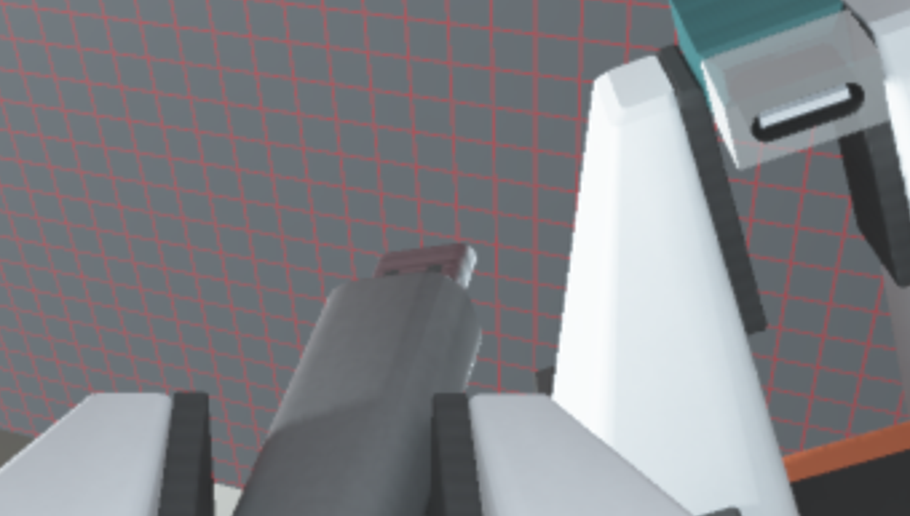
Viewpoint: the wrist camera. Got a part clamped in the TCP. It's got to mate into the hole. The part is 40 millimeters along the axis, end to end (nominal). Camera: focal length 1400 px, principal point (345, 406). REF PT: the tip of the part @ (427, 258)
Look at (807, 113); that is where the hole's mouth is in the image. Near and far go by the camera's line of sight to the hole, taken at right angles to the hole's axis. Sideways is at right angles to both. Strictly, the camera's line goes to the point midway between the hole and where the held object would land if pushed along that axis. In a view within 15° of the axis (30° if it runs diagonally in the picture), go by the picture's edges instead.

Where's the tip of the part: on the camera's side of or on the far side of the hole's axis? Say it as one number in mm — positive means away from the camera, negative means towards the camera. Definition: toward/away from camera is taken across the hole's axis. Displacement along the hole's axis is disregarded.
+0.4
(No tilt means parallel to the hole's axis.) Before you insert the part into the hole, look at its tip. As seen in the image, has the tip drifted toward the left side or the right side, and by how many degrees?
The right side, 18 degrees
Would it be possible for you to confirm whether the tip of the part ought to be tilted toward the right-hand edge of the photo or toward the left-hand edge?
It ought to be tilted toward the left-hand edge.
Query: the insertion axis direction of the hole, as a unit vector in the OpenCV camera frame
[-0.01, -0.62, 0.78]
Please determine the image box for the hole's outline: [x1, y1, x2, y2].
[750, 83, 865, 142]
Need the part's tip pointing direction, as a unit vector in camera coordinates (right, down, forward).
[0.28, -0.69, 0.67]
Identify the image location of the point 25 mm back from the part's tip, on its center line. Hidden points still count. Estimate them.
(340, 486)
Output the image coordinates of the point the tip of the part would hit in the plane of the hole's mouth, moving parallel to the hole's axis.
(426, 249)
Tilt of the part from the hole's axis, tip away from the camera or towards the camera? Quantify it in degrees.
Towards, 1°
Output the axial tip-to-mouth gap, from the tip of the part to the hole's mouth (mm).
1.4 mm
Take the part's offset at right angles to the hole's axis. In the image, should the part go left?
No
